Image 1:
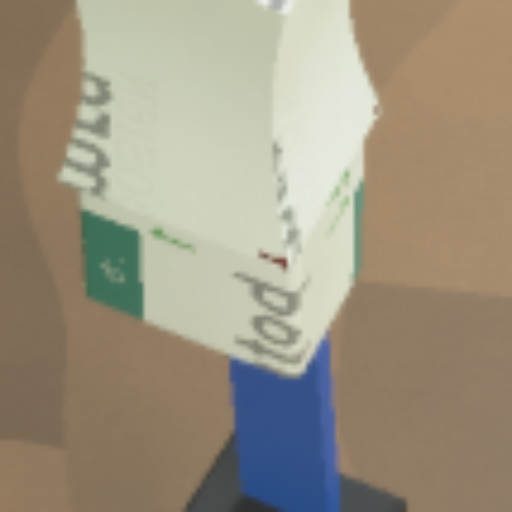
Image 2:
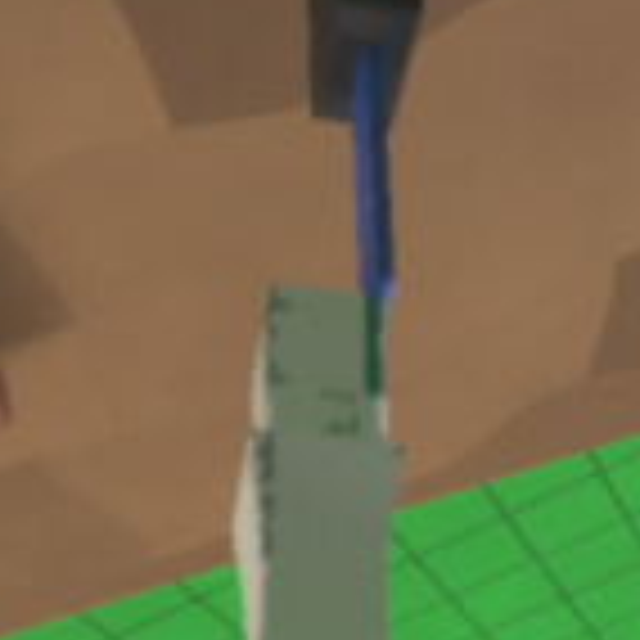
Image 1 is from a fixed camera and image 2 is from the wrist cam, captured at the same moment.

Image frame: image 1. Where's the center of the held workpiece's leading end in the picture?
[223, 280]

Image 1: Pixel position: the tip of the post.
[270, 257]

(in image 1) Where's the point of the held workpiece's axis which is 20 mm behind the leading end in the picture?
[219, 118]

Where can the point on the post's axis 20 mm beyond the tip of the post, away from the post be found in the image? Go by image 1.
[255, 86]

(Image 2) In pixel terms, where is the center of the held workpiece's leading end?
[315, 345]

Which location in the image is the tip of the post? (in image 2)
[378, 309]

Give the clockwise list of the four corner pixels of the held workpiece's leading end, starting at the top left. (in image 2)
[270, 279], [385, 293], [355, 404], [251, 393]

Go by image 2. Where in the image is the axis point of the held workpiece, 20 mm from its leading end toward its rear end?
[314, 519]

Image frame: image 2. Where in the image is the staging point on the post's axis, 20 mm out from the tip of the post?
[386, 471]

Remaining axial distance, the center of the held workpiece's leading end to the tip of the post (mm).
6 mm

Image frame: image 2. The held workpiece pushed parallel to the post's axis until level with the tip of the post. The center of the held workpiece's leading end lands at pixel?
[314, 301]

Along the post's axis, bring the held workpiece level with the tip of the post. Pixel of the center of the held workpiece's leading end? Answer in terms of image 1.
[227, 326]

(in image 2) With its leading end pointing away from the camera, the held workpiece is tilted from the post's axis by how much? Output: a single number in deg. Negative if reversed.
-3.1

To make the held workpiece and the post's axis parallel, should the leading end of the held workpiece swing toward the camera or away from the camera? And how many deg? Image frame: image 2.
Away, 3.1 degrees

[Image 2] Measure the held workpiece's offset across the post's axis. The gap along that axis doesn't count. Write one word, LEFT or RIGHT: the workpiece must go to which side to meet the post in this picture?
RIGHT

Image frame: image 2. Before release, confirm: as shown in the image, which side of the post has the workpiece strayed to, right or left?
Left

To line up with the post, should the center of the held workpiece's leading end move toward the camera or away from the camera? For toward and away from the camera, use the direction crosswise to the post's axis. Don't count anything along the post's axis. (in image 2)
Away

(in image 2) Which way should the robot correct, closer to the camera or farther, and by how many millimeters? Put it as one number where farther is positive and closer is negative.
+1 mm

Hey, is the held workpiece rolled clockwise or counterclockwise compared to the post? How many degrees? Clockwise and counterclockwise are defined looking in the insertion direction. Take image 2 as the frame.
Counterclockwise, 2.2 degrees

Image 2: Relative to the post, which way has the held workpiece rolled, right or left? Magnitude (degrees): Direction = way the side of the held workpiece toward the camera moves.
Left, 2.2 degrees

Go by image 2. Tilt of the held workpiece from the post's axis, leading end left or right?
Right
